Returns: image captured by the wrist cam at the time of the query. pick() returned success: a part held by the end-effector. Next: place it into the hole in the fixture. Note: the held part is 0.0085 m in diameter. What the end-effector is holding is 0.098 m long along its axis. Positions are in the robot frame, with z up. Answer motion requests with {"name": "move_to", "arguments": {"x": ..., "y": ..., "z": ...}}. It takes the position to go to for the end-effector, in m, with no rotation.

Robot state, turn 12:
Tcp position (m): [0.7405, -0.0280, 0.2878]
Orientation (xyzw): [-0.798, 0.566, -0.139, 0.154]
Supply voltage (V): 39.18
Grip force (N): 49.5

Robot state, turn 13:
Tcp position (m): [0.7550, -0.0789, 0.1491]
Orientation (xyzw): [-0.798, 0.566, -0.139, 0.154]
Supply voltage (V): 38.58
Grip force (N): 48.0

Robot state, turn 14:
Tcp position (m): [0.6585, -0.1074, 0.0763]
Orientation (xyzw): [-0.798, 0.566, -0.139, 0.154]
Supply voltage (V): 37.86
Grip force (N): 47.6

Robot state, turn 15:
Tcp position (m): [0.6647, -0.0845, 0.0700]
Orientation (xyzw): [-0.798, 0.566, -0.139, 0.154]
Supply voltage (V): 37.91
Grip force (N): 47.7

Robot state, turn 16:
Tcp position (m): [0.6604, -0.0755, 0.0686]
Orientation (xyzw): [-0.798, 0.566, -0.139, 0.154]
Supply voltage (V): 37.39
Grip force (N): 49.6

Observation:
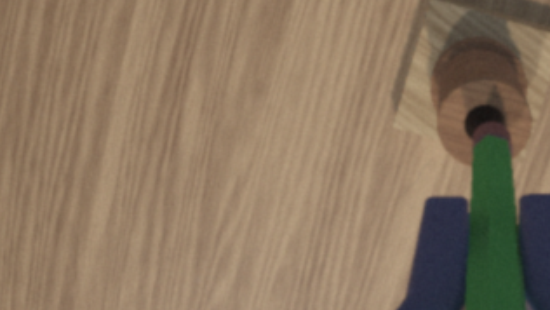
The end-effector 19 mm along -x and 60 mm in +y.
{"name": "move_to", "arguments": {"x": 0.6414, "y": -0.0155, "z": 0.0686}}
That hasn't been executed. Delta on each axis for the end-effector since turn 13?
[-0.0946, 0.0034, -0.0805]
